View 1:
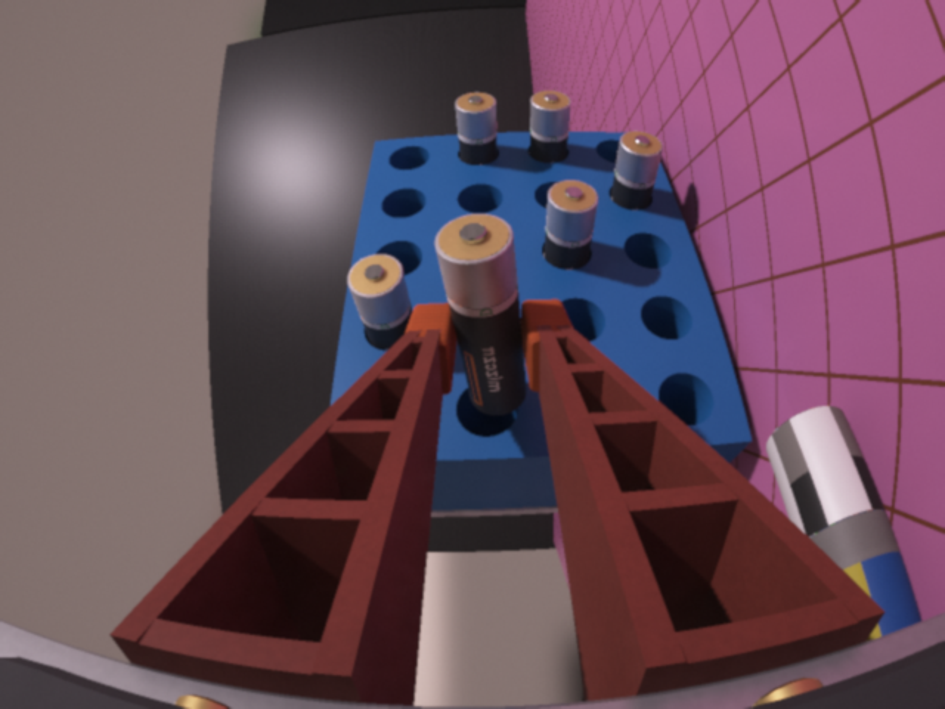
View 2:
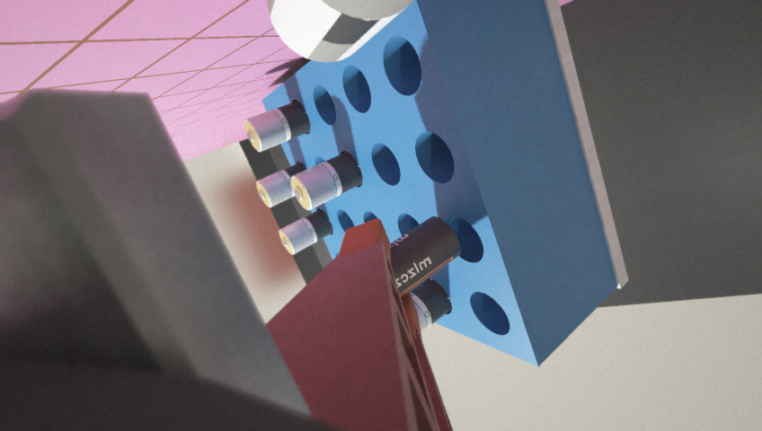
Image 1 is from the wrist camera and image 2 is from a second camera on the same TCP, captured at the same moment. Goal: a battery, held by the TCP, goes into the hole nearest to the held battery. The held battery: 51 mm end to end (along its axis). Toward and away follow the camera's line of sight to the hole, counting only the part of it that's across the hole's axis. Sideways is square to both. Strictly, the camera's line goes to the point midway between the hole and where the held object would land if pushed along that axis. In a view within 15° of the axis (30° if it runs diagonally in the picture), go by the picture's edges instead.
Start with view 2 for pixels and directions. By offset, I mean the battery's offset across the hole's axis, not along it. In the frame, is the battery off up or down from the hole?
up
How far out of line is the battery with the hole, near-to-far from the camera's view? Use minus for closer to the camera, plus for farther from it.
+1 mm
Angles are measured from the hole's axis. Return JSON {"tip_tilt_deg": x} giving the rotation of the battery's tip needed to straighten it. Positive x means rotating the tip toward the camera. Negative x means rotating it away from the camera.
{"tip_tilt_deg": -8}
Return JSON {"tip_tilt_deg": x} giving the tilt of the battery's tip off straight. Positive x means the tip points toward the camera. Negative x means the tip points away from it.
{"tip_tilt_deg": 8}
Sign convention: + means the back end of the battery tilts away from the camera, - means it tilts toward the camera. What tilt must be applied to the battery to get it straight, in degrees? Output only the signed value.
-8
